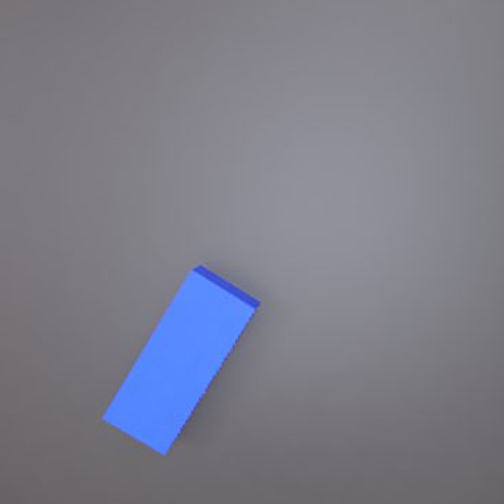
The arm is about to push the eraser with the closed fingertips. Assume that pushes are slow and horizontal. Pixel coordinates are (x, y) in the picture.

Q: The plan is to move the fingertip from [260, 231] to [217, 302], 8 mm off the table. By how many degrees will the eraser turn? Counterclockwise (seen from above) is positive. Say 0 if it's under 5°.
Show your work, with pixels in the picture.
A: In the picture, it goes mostly down.
The center of mass is at [182, 359].
The push's line passes through the center of mass.
Pushing down, through the center of mass, slides it with almost no turn.
Answer: 0
